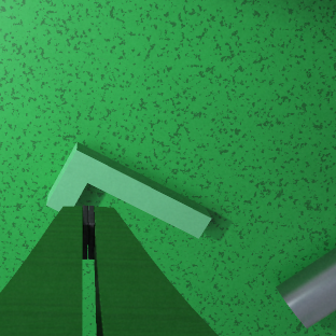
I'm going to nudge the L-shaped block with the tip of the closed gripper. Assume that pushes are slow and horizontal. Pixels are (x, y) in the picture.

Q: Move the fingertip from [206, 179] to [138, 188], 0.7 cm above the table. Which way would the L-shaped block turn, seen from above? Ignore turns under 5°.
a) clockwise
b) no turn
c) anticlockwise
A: a
